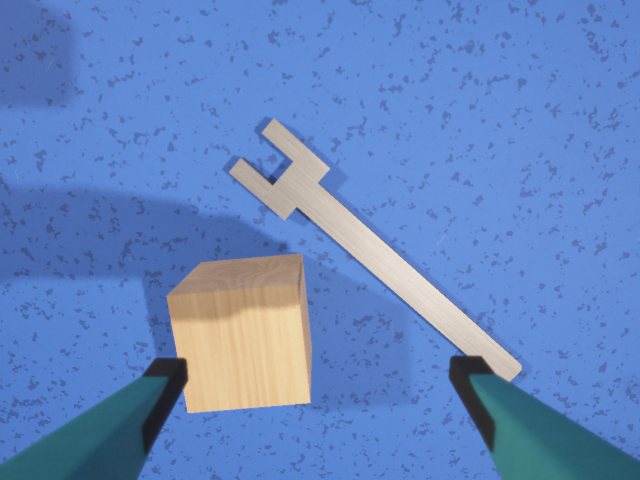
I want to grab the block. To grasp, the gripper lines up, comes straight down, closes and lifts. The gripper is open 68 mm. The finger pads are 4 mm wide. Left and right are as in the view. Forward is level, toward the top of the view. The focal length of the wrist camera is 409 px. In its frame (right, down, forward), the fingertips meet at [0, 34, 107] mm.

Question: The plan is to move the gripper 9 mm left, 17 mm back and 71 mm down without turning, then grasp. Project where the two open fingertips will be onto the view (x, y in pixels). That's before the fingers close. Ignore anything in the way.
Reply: [220, 320] and [375, 319]

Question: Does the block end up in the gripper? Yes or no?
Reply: No

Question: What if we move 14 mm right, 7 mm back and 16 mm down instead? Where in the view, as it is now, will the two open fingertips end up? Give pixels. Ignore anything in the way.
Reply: [253, 361] and [477, 359]
